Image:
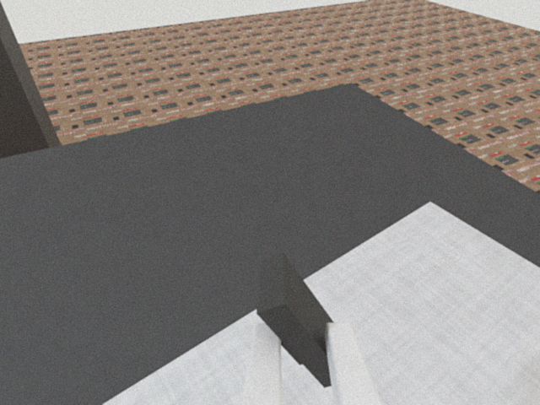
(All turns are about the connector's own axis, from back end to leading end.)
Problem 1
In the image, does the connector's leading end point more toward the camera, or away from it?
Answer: Away

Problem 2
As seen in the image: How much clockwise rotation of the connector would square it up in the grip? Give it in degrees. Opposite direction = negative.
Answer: 29
